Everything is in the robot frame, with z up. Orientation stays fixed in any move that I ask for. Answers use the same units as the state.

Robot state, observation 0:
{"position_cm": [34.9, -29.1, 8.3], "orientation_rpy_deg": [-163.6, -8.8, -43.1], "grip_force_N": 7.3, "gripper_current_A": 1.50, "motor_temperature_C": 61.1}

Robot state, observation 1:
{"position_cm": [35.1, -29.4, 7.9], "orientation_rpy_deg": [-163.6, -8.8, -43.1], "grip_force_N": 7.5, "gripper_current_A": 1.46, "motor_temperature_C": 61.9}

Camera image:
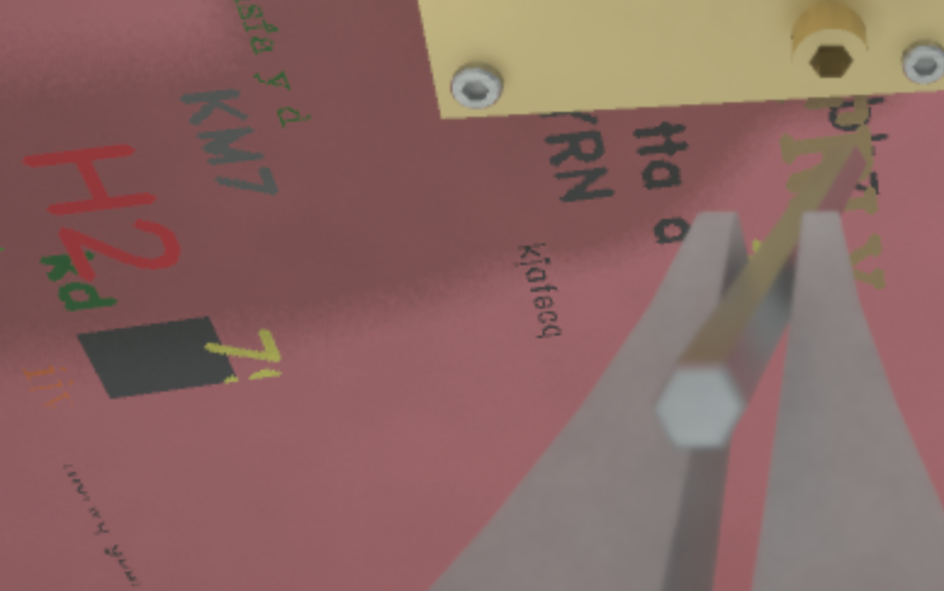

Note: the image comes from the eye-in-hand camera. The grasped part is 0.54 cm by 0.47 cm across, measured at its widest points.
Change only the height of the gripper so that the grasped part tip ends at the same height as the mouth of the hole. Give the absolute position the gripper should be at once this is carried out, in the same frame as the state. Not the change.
[35.1, -29.4, 6.2]
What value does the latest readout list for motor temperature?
61.9 C
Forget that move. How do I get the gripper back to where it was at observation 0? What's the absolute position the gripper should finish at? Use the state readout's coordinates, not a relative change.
[34.9, -29.1, 8.3]
